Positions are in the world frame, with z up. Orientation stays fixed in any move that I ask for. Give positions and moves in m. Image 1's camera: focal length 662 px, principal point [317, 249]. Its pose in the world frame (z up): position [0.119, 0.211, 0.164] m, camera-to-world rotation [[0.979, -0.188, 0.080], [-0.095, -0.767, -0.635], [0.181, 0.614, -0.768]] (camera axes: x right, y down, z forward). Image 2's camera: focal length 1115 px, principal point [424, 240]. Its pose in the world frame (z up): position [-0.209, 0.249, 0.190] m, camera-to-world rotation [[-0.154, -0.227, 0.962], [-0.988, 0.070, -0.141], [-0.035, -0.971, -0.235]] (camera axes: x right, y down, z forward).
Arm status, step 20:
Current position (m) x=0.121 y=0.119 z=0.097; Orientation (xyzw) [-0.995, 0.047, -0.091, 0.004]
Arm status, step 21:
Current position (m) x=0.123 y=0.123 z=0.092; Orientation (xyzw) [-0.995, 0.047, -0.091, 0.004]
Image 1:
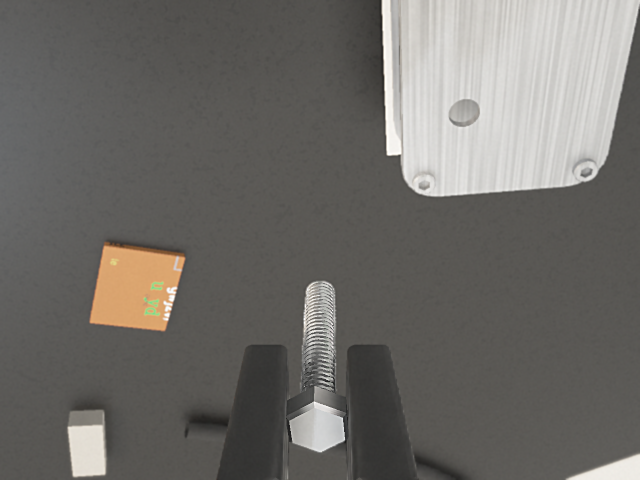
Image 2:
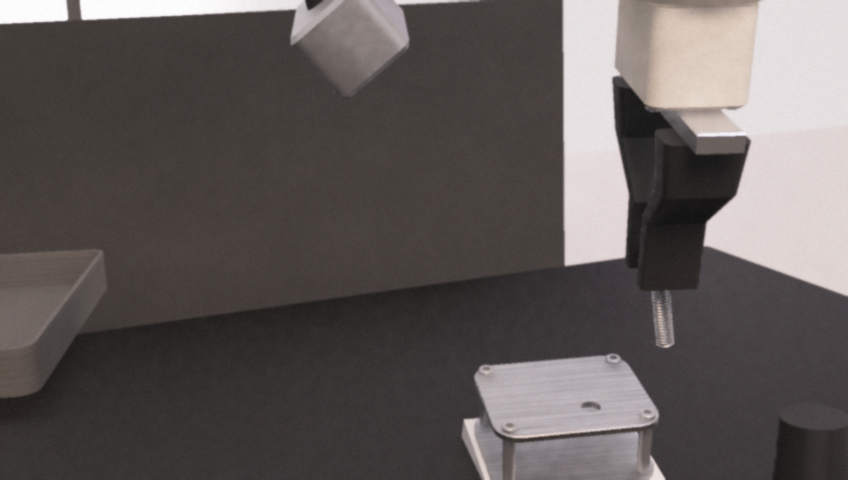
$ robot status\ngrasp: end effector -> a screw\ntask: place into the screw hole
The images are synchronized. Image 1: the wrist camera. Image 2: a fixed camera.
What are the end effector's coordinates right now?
x=0.123 y=0.123 z=0.092
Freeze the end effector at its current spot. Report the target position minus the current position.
x=0.000 y=0.000 z=0.000
